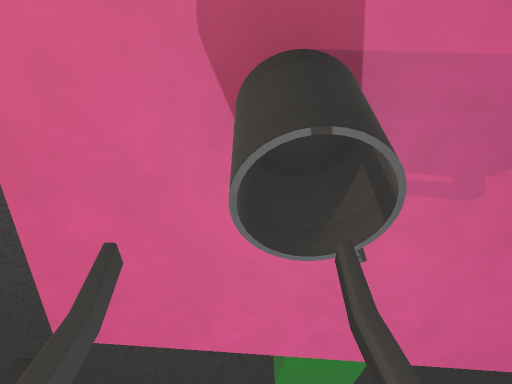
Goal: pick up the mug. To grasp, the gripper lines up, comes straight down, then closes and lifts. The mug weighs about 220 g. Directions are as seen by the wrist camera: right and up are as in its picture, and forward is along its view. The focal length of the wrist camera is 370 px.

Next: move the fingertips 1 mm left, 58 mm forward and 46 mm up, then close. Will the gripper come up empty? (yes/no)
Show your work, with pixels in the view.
Open fingertips: [158, 149] and [311, 148]
Their height above the table: 47 mm
Way in: clear.
The fingers overlap it by 42 mm from their tips.
Width at the pads: 4 mm
Once gripped, the pads press on it about 5° from head-on.
Weight: about 220 g
Center of mass: [308, 151], 41 mm horizontally from the middle of where it's gripped
The pads can hold that.
Answer: no
